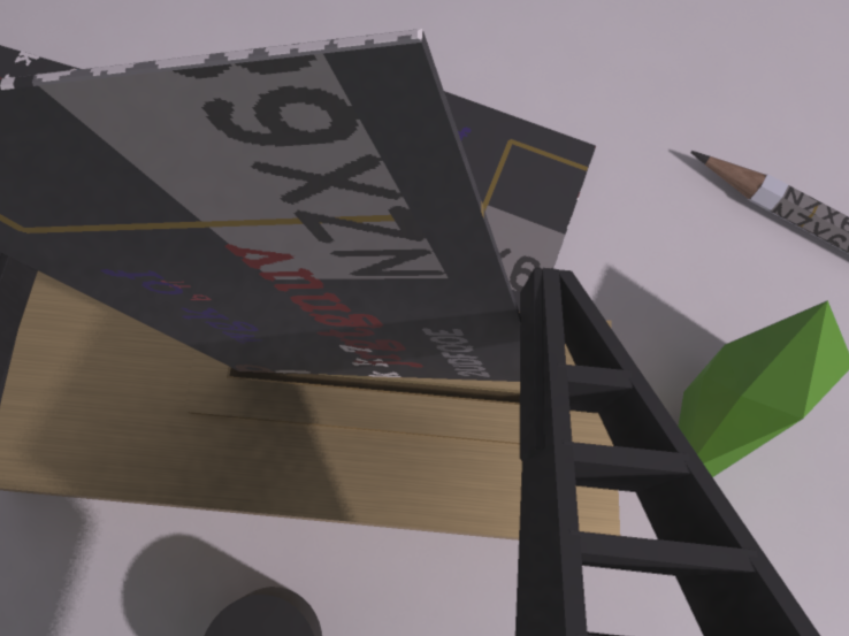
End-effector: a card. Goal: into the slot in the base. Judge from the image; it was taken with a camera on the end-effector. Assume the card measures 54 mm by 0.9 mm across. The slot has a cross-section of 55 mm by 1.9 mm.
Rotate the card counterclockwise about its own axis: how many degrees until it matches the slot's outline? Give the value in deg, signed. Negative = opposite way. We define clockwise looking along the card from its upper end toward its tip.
1
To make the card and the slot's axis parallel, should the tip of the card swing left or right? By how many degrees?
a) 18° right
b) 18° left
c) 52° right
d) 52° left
b
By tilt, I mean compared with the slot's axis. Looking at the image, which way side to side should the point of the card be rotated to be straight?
Left
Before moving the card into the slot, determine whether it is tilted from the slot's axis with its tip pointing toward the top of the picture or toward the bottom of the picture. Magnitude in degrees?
1° down
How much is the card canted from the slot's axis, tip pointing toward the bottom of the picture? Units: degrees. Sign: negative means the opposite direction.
1
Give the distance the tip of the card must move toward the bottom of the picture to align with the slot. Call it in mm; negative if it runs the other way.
0.2
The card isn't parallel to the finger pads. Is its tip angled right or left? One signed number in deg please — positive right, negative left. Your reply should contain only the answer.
18
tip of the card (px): (380, 374)
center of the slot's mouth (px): (378, 384)
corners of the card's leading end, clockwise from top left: (246, 366), (532, 377), (532, 382), (246, 371)
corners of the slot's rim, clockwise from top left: (233, 366), (526, 393), (526, 403), (231, 376)
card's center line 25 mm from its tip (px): (331, 334)
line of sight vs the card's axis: 21°
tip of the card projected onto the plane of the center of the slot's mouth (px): (378, 383)
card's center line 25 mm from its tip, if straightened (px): (386, 336)
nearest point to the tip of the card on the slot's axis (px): (380, 375)
